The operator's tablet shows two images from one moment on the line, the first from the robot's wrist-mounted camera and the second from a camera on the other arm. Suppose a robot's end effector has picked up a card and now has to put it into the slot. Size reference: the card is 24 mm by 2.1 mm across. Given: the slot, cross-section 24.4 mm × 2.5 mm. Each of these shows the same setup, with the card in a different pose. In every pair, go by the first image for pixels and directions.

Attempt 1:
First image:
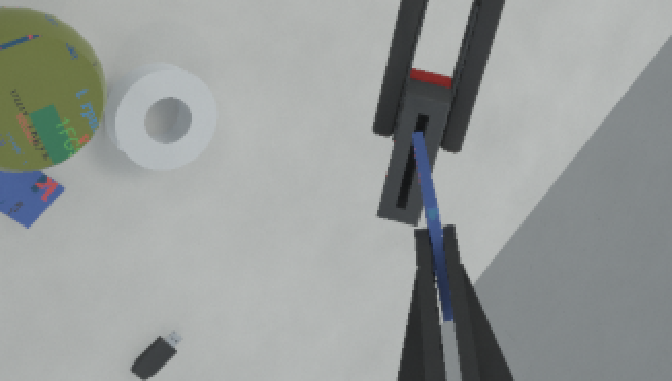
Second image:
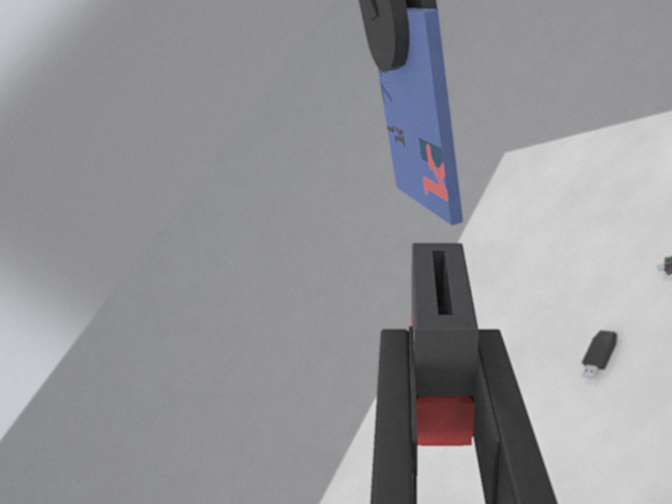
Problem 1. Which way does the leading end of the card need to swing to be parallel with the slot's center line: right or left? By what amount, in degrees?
8 degrees right

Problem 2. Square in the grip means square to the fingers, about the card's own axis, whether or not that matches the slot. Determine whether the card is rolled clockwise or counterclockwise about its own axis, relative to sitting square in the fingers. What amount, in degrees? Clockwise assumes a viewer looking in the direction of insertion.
0 degrees

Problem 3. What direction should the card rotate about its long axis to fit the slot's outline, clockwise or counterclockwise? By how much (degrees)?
21 degrees clockwise

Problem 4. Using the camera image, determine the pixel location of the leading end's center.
[424, 182]

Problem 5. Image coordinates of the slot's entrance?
[412, 162]

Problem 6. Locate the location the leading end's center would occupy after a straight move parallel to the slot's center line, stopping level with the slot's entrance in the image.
[427, 155]

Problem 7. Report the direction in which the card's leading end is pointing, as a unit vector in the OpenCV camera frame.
[-0.05, -0.42, 0.91]

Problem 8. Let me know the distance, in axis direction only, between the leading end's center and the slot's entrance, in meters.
0.0163

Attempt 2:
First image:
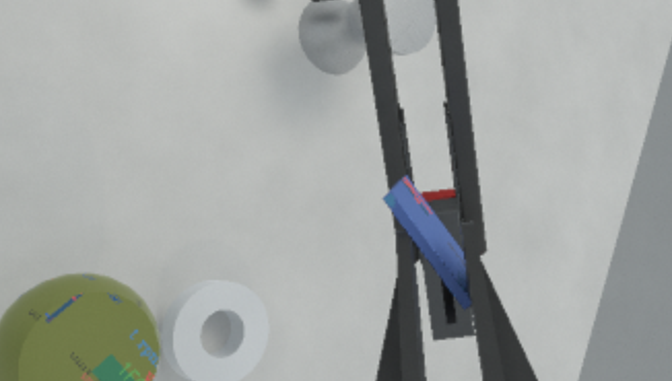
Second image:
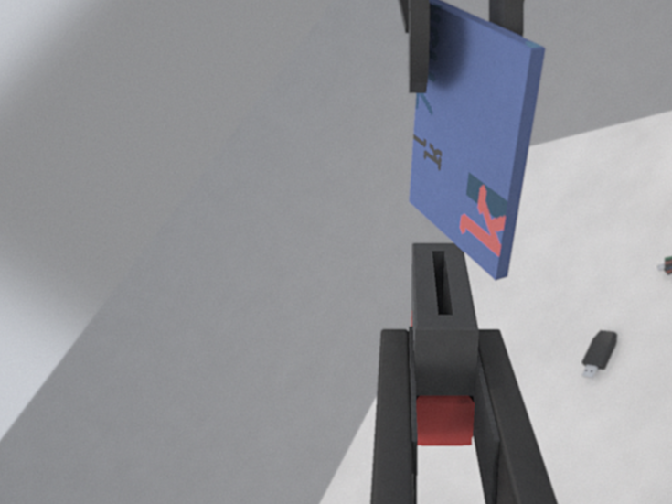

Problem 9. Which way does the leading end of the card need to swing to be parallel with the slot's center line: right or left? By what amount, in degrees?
3 degrees left

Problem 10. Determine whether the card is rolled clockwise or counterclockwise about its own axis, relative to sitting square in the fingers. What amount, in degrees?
29 degrees counterclockwise

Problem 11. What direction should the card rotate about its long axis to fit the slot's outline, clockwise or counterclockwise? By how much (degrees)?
29 degrees clockwise

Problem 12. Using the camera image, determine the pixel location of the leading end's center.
[435, 222]

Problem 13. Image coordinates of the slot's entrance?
[445, 276]

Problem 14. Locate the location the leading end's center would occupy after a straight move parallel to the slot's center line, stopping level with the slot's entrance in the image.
[434, 203]

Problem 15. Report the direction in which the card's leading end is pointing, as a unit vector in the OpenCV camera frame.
[0.10, -0.05, 0.99]

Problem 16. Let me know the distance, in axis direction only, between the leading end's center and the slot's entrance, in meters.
0.0176

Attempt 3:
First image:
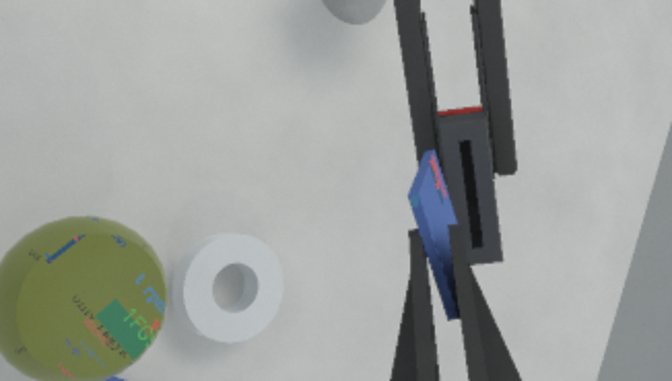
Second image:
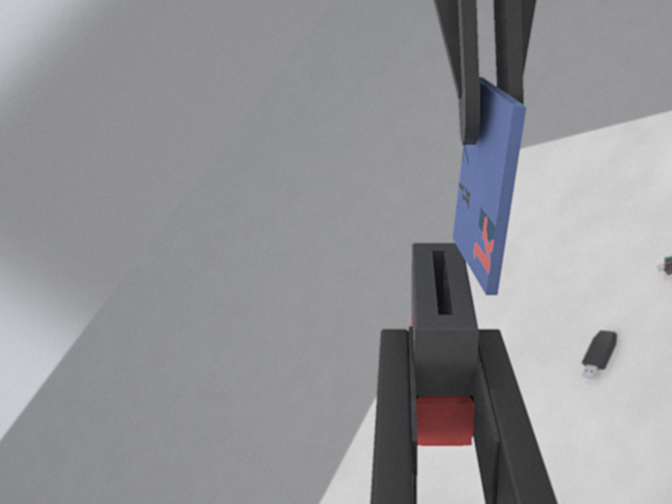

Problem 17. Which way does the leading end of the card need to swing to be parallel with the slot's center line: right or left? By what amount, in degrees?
4 degrees left

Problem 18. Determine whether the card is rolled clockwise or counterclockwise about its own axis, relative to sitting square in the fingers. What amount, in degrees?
10 degrees counterclockwise

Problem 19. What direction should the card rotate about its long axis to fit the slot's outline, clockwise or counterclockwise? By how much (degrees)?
9 degrees clockwise

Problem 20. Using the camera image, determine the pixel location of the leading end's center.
[445, 202]

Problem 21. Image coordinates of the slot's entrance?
[471, 194]

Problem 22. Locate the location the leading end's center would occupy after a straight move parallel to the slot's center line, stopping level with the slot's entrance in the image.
[445, 199]

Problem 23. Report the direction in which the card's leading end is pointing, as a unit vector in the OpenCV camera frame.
[0.14, -0.23, 0.96]

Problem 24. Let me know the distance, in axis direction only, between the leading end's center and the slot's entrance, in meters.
0.0030

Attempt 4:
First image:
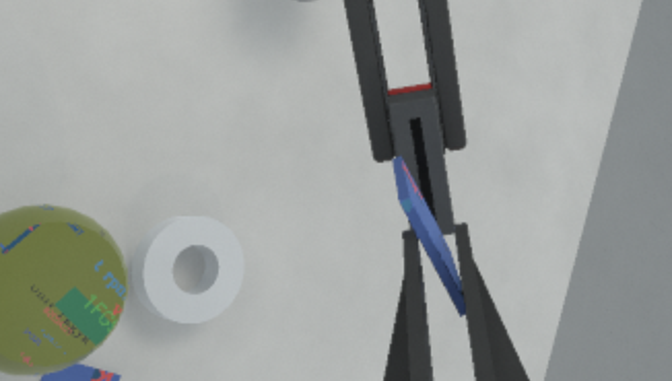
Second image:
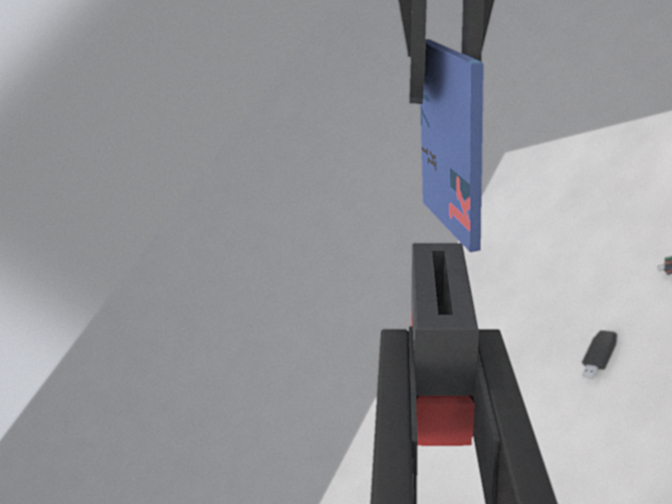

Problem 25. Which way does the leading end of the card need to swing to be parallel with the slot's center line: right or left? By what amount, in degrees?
2 degrees right

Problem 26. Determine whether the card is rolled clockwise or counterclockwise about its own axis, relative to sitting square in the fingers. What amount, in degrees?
19 degrees counterclockwise

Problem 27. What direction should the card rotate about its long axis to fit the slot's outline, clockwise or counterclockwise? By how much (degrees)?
18 degrees clockwise

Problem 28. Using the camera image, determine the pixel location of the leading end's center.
[421, 205]

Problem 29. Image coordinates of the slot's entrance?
[423, 170]

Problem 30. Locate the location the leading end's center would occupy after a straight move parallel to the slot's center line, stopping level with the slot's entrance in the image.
[420, 194]

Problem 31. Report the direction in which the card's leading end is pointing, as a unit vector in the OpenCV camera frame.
[-0.04, -0.21, 0.98]

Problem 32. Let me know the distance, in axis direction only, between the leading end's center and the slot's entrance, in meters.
0.0086

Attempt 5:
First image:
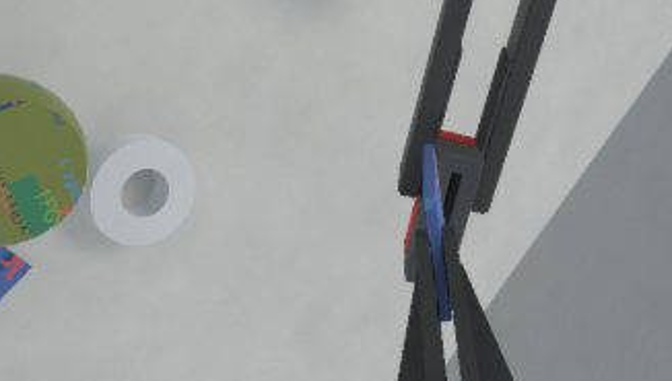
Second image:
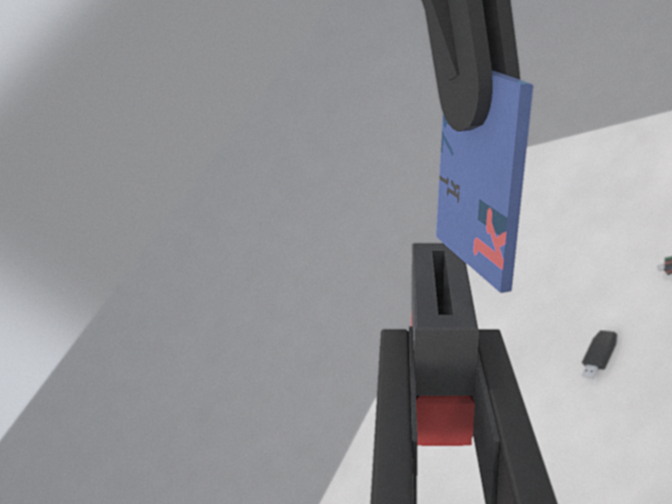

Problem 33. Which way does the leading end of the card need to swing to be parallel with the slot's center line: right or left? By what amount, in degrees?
3 degrees left

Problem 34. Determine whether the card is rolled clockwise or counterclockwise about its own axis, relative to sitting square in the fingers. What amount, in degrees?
0 degrees

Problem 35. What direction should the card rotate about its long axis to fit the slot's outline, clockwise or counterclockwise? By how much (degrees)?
22 degrees clockwise

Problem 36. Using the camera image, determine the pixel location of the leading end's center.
[436, 197]

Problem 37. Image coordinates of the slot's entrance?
[443, 223]

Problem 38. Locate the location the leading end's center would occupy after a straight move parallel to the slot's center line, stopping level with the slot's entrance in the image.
[434, 186]

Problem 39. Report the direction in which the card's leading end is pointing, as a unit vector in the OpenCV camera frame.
[0.04, -0.28, 0.96]

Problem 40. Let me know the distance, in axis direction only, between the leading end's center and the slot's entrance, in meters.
0.0078

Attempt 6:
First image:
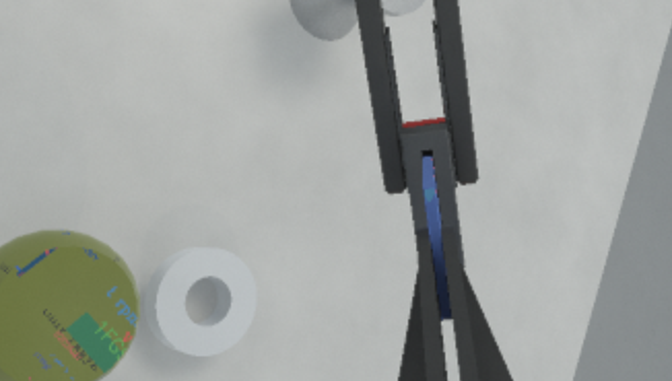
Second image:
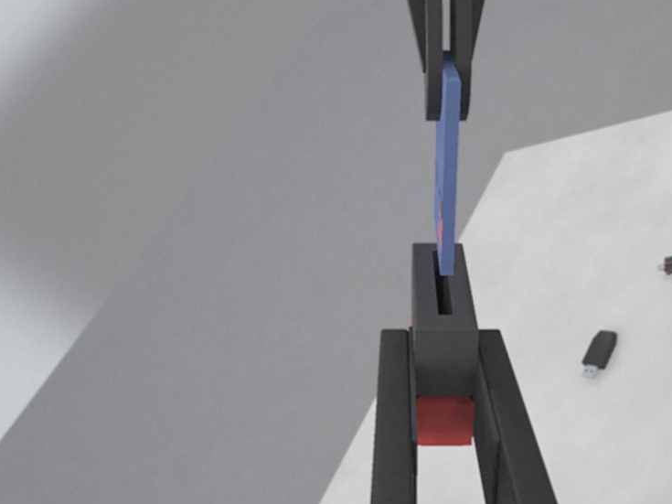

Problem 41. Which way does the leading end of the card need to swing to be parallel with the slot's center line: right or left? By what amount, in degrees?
0 degrees

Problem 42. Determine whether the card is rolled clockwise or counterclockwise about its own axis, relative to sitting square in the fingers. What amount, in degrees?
0 degrees

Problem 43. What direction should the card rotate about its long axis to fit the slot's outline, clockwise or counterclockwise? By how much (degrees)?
0 degrees

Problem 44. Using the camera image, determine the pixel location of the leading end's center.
[434, 210]

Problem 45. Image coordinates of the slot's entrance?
[433, 202]

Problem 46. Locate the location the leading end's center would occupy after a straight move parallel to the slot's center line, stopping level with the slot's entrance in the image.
[433, 202]

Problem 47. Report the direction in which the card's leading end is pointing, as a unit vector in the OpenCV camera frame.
[0.03, -0.15, 0.99]

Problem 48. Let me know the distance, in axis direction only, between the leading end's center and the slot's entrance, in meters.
0.0075
